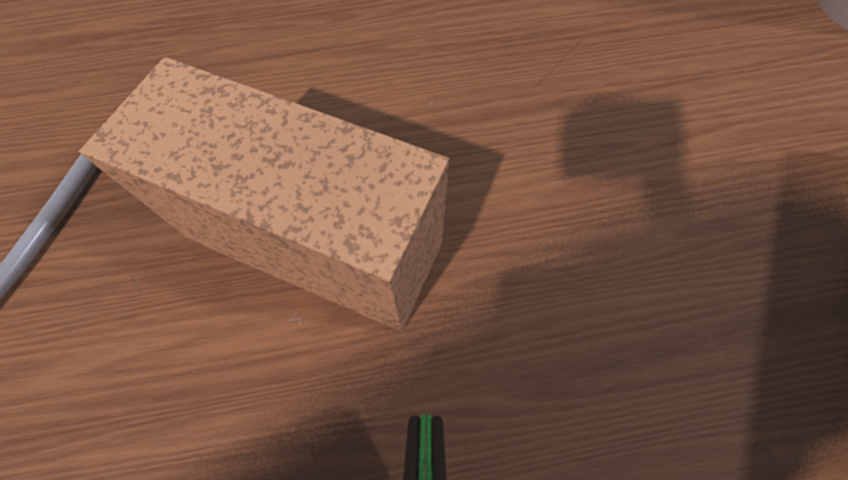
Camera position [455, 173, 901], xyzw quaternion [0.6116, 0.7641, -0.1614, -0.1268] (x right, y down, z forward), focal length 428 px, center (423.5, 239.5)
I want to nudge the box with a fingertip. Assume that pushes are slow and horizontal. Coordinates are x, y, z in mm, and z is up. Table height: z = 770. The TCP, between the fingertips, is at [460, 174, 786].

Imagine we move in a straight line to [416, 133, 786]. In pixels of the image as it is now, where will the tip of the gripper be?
[322, 252]

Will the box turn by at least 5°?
Yes.

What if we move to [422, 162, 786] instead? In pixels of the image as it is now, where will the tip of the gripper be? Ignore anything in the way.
[415, 292]
